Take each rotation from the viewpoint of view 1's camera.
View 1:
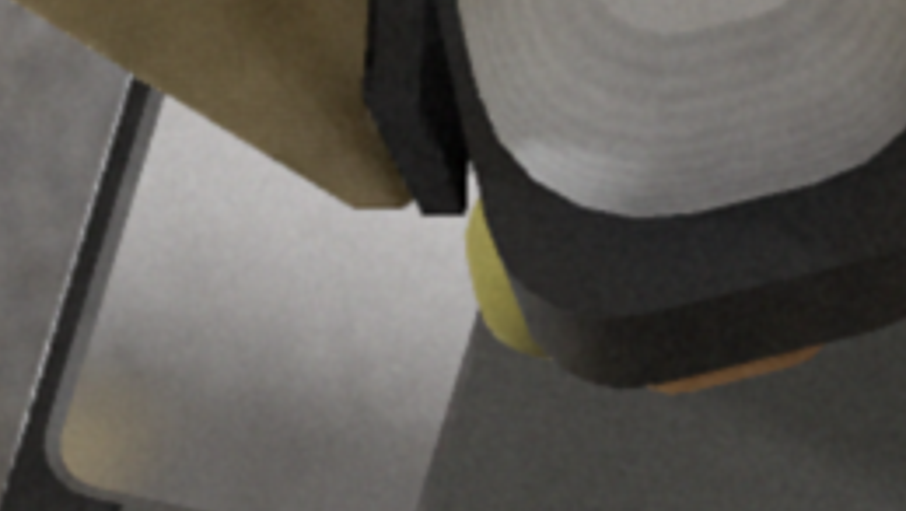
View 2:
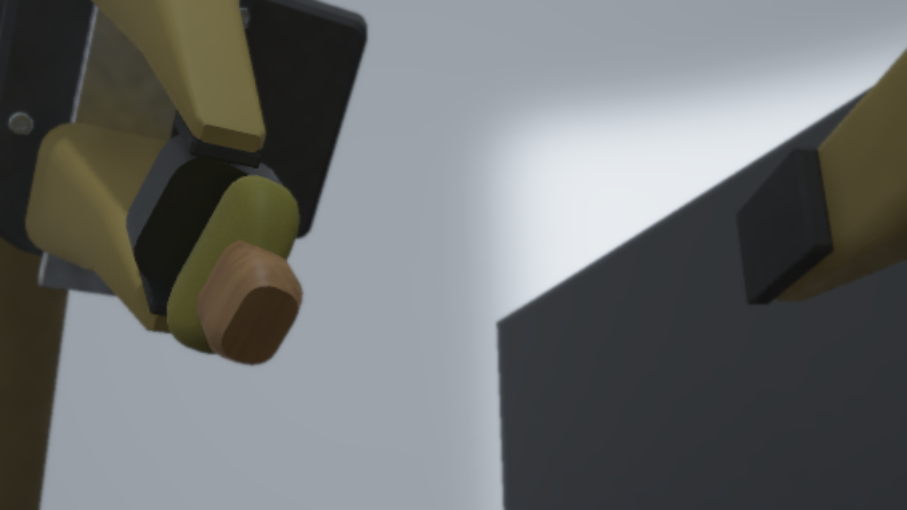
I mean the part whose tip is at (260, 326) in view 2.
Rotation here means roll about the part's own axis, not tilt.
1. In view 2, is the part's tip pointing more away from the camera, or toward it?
Toward
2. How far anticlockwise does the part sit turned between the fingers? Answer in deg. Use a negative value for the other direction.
14
